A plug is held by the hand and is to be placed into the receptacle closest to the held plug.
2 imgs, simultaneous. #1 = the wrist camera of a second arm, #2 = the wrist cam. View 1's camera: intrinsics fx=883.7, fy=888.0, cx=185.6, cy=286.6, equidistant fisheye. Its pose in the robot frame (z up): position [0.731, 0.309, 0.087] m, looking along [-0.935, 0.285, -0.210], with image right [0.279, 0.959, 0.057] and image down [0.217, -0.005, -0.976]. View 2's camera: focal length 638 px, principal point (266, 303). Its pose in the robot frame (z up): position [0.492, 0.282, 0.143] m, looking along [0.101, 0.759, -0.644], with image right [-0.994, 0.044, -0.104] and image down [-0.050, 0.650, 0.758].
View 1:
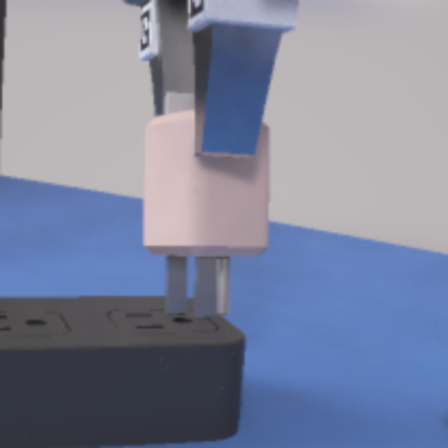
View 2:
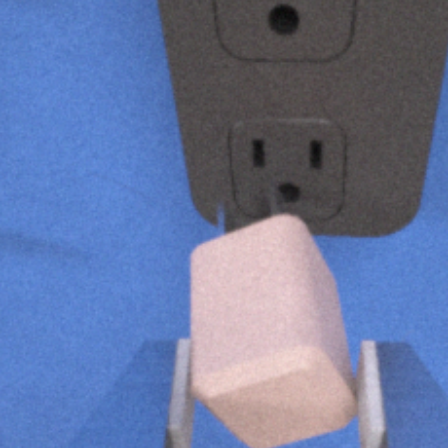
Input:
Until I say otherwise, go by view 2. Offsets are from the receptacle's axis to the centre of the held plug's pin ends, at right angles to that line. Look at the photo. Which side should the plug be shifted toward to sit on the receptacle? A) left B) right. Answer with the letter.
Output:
B

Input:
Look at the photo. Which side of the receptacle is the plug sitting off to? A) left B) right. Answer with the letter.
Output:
A

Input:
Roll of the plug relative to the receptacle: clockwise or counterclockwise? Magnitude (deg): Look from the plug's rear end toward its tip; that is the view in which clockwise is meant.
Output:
Counterclockwise, 21.2°

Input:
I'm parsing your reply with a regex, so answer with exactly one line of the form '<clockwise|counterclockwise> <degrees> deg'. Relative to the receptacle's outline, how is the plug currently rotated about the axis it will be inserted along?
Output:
counterclockwise 21.2 deg
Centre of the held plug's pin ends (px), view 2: (259, 214)
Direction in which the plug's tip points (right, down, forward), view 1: [-0.01, 1.00, 0.04]
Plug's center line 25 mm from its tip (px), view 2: (267, 294)
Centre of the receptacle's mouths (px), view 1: (161, 320)
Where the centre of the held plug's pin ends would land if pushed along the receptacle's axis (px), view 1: (204, 326)
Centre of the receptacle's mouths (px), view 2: (287, 173)
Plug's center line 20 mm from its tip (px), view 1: (205, 241)

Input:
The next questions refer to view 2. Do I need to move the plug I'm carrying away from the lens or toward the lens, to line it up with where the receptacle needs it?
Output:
I need to move it toward the lens.

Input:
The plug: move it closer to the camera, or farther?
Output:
Closer

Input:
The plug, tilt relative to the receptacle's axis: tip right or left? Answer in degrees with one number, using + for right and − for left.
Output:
-10.1

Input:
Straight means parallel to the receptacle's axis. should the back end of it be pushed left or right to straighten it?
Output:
left
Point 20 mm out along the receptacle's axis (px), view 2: (279, 233)
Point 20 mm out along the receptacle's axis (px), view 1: (165, 249)
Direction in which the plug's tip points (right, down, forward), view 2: [-0.07, -0.76, 0.65]

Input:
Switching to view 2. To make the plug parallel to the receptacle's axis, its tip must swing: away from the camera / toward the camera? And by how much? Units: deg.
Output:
Toward, 1.1°
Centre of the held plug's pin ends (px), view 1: (204, 315)
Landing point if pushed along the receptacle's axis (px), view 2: (261, 206)

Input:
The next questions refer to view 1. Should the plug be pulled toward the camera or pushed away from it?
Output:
pushed

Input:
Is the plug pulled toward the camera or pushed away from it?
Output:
pulled
